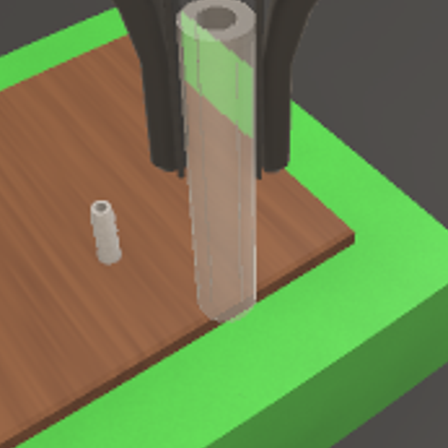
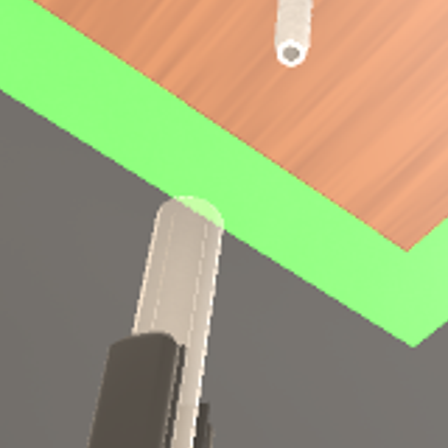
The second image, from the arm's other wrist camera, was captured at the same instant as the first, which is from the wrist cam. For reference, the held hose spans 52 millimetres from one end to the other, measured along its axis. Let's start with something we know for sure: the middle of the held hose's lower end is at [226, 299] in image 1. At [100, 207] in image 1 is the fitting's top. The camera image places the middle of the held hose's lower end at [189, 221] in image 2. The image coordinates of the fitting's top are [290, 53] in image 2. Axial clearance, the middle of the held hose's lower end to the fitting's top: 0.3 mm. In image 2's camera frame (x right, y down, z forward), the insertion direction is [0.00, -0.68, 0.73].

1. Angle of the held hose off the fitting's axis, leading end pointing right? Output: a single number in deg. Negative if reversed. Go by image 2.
0.0
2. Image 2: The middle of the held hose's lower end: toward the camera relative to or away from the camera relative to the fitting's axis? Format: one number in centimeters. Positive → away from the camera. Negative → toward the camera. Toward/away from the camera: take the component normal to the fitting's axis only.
2.81
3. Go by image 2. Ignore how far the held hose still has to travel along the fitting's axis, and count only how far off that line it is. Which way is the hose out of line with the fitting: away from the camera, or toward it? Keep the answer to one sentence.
It is out of line away from the camera.
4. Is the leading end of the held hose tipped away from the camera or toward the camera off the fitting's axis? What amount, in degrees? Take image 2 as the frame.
0.0°
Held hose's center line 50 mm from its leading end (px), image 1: [216, 33]
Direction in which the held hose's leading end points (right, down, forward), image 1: [0.00, 0.68, 0.73]
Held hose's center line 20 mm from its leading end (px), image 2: [172, 322]
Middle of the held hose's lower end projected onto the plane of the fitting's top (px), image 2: [190, 219]
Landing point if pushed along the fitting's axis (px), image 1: [226, 300]
